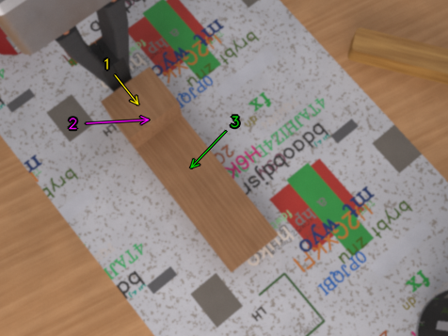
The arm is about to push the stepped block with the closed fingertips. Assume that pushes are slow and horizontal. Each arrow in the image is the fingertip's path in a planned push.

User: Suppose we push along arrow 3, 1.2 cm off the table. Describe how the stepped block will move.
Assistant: It slides, and turns clockwise by about 15° (seen from above).
